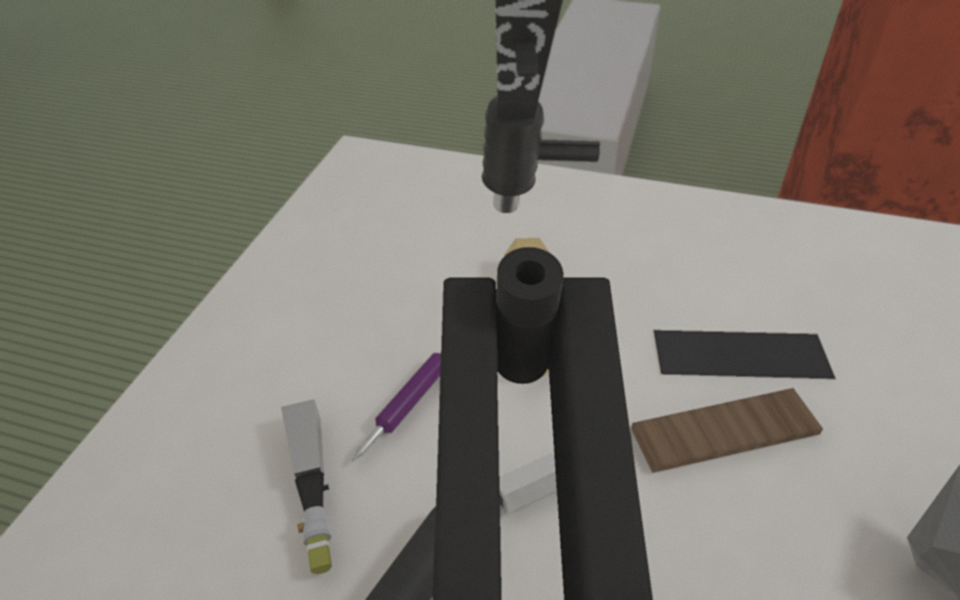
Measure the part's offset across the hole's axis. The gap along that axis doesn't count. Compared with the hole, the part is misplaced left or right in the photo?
Left

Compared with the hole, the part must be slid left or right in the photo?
Right

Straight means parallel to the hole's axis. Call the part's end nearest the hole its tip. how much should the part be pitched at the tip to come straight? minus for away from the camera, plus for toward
-3°

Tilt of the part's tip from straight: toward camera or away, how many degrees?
Toward, 3°

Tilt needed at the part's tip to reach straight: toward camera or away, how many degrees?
Away, 3°

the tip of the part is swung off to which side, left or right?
left

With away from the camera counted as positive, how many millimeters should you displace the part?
-8 mm

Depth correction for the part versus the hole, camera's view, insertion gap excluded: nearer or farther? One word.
nearer

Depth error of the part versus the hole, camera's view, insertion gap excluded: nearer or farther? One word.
farther
